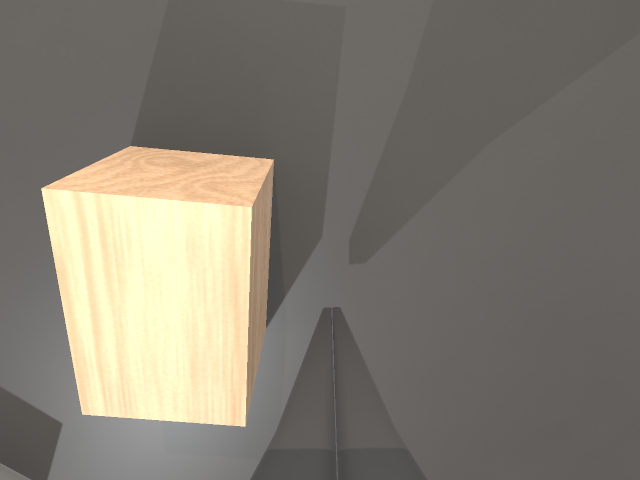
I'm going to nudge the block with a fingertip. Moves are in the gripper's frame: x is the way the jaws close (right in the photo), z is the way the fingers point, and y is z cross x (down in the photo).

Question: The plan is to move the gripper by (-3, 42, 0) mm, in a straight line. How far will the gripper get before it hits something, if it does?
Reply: All the way

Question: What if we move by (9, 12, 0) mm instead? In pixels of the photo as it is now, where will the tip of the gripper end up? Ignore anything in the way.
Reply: (367, 355)

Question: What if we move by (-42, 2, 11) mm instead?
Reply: (183, 304)

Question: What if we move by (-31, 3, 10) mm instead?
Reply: (222, 308)
